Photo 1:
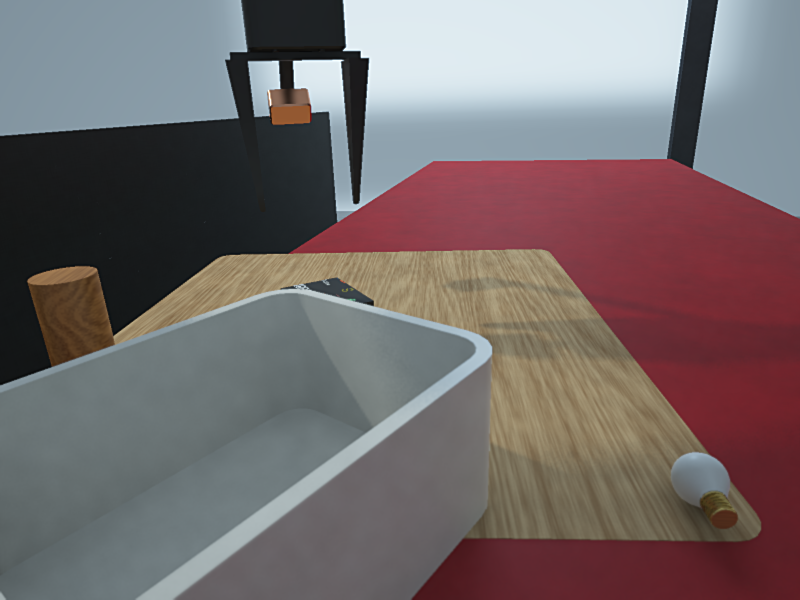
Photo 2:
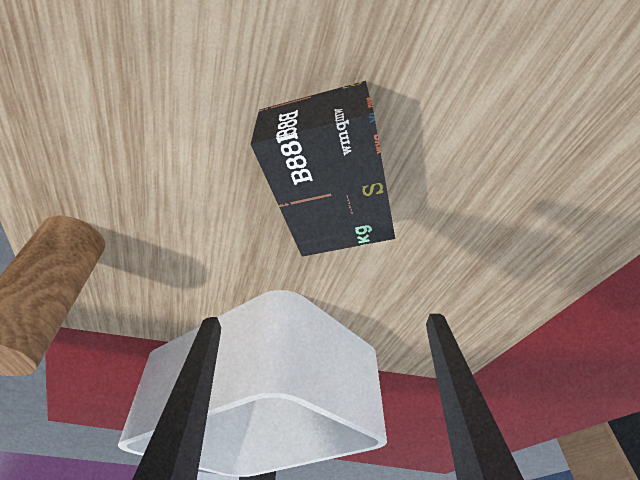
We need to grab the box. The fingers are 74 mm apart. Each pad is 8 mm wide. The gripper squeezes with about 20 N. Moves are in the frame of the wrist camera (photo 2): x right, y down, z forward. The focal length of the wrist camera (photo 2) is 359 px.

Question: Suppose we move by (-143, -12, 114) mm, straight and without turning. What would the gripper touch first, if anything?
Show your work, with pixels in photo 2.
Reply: Path of the gripper's tip: (323, 320) to (108, 264)
Height above the table: 111 mm to 21 mm
After 139 mm, a finger hits the wooden cylinder at (27, 357).
Answer: The wooden cylinder

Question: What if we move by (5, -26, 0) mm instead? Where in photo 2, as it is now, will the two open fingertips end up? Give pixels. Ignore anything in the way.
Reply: (234, 250) and (443, 246)

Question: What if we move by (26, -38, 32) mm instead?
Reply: (297, 220) and (464, 217)
